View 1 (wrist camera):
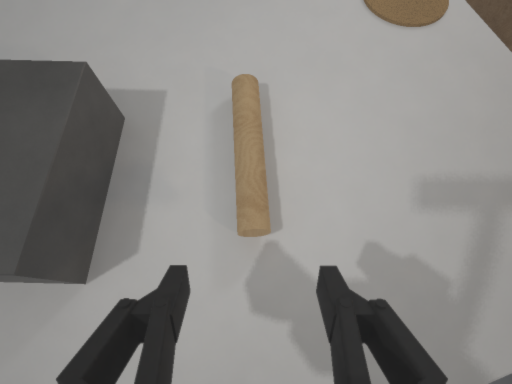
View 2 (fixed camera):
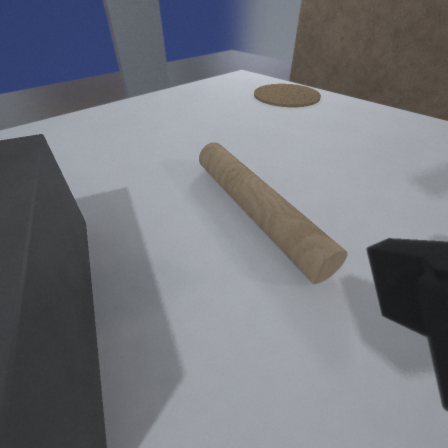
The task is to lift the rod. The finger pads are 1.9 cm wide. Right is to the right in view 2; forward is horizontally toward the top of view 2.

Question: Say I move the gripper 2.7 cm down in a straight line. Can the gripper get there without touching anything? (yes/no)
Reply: yes
